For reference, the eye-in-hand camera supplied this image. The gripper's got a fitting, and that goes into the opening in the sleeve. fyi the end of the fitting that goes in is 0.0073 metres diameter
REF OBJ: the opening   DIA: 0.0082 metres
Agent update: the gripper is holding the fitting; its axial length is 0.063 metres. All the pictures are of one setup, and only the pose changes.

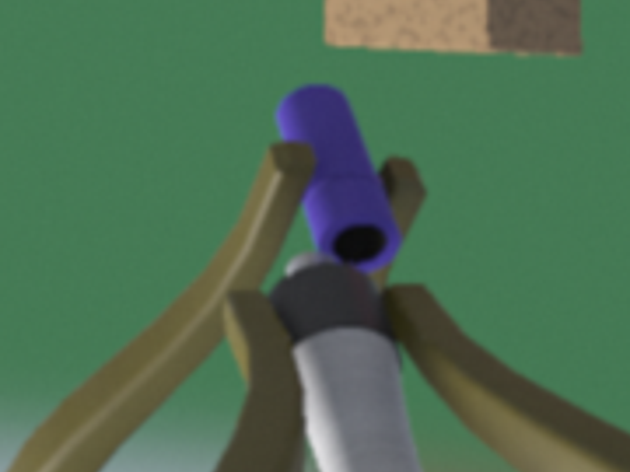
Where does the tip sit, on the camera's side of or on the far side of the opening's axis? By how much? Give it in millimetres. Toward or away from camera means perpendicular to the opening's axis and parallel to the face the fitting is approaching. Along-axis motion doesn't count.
Far side, 0.1 mm

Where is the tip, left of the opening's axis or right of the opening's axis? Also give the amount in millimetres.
Left, 7.5 mm

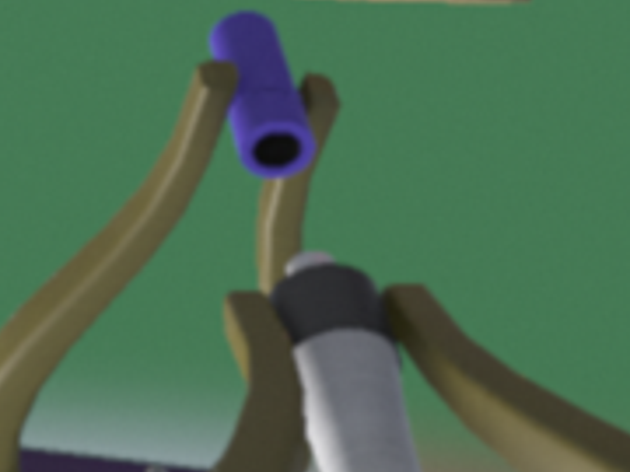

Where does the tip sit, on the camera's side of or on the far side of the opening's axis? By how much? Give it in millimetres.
0.0 mm

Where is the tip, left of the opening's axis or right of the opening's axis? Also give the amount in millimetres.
0.0 mm

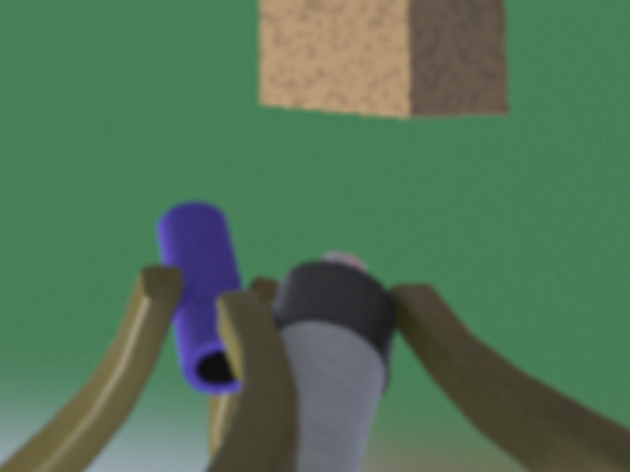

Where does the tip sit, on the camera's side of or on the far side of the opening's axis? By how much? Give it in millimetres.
Camera's side, 16.7 mm

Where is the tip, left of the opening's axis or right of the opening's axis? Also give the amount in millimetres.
Right, 20.5 mm

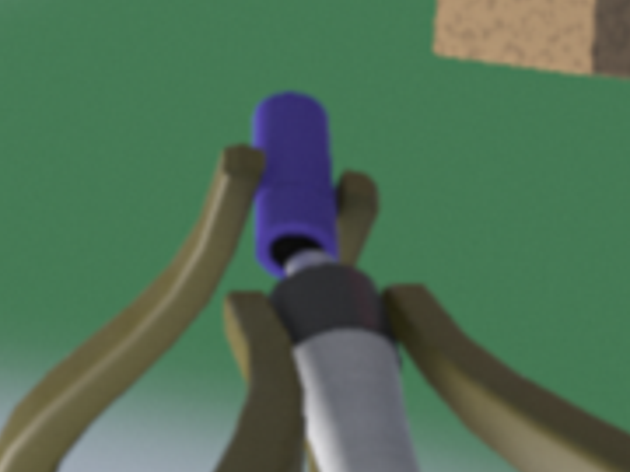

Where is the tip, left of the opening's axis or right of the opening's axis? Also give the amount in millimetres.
Right, 2.0 mm

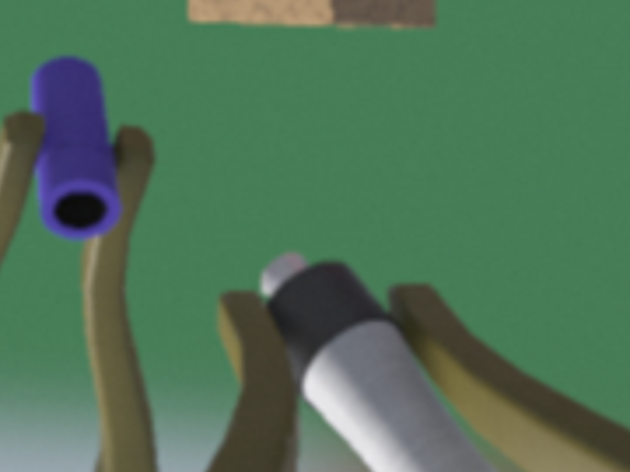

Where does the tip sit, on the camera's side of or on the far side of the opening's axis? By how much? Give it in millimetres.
Far side, 8.1 mm

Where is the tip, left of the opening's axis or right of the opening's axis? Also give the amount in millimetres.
Right, 27.0 mm

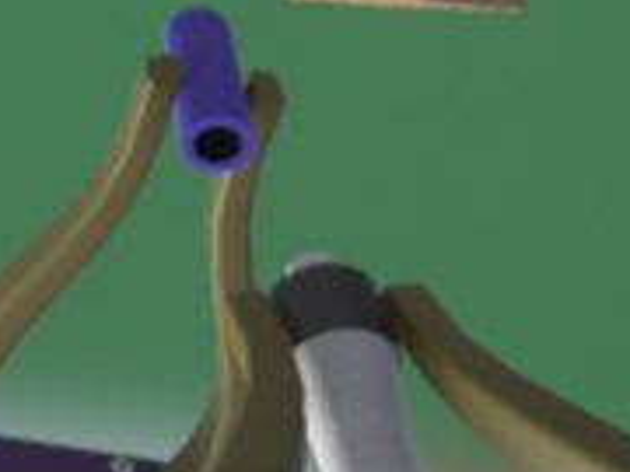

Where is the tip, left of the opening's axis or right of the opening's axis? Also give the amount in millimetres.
Right, 9.9 mm

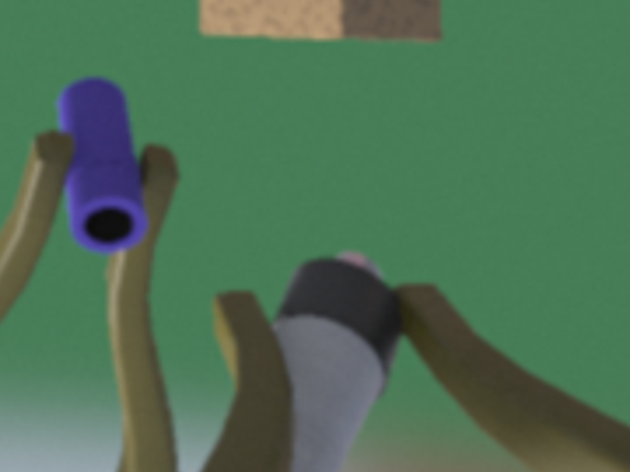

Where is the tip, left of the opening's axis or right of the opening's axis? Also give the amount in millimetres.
Right, 34.2 mm

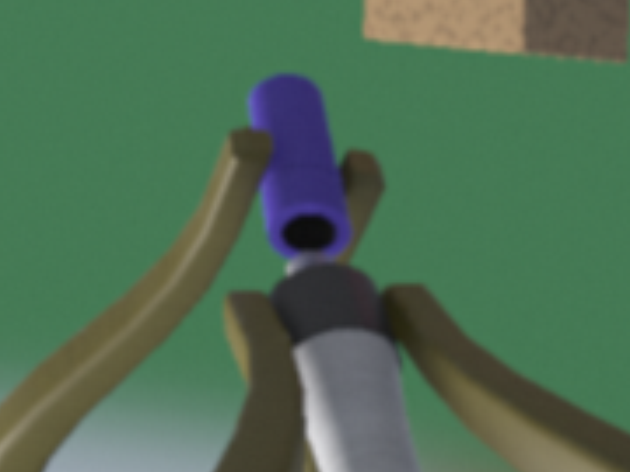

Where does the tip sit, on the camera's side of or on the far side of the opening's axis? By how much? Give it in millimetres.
Far side, 2.7 mm

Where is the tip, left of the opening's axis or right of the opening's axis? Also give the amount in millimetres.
Left, 0.5 mm
